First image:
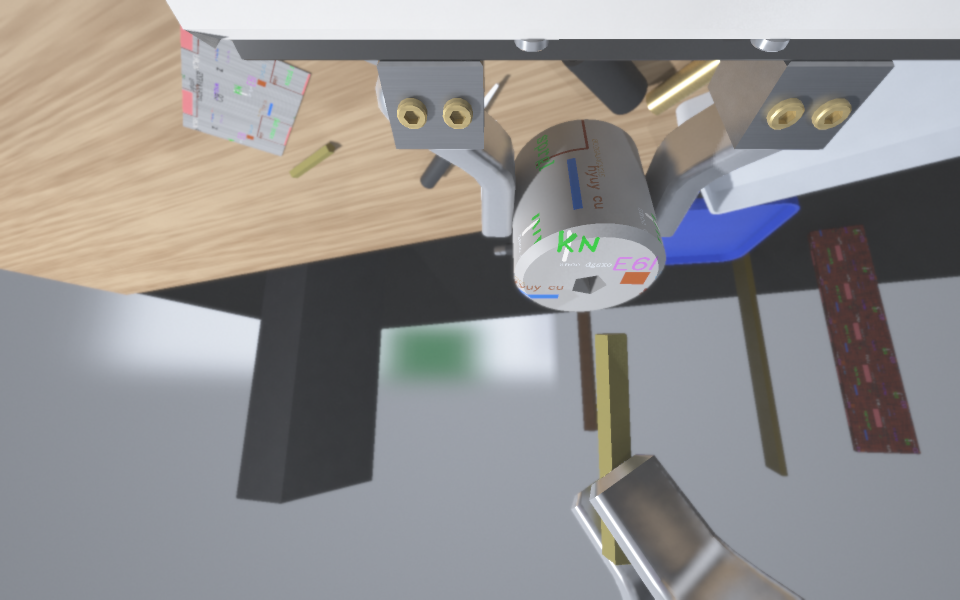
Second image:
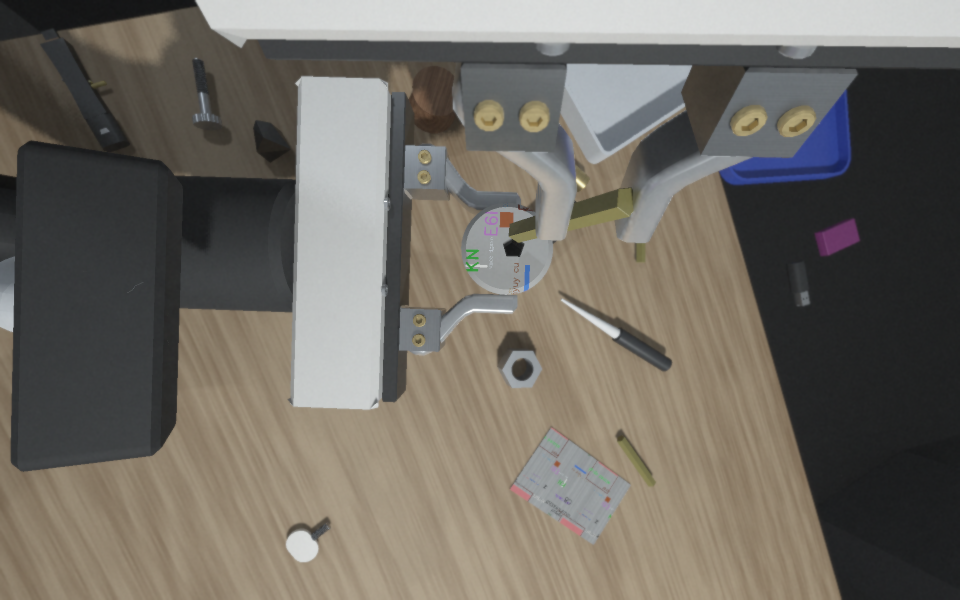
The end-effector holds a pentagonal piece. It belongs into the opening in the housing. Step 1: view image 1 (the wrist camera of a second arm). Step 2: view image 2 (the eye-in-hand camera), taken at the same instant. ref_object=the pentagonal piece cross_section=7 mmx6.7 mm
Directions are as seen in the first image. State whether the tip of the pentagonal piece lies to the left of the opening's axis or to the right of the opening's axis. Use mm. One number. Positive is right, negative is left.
3
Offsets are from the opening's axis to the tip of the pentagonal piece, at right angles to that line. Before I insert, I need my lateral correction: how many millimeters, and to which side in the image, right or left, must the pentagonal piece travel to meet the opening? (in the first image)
3 mm, left
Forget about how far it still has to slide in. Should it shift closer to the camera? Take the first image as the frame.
Yes
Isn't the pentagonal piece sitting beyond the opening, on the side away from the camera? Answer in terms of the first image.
Yes
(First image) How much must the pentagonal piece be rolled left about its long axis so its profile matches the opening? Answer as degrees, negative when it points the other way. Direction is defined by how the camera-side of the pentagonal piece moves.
23
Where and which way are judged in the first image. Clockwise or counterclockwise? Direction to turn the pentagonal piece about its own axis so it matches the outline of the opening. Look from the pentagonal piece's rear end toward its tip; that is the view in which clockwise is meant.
Counterclockwise
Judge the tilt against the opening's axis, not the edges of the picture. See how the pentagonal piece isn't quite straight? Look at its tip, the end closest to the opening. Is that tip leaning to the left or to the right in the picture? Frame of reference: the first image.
Right
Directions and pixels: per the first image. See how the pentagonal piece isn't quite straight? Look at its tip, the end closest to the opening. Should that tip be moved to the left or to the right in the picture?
Left
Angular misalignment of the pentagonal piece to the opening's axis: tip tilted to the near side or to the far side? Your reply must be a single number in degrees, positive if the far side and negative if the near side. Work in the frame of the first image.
-28
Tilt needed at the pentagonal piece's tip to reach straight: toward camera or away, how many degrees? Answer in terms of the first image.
Away, 28°
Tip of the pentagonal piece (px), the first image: [611, 333]
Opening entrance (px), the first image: [588, 285]
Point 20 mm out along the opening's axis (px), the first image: [600, 364]
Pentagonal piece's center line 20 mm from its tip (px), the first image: [615, 424]
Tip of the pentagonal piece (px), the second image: [516, 231]
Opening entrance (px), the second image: [513, 247]
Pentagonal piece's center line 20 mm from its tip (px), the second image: [552, 221]
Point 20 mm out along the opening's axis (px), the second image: [516, 239]
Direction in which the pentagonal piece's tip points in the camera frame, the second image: [-0.47, 0.00, 0.89]
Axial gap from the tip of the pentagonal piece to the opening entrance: 13 mm
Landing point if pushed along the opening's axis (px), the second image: [514, 237]
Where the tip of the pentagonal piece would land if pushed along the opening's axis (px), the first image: [604, 285]
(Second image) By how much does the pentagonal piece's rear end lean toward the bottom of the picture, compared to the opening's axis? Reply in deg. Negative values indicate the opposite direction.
-1
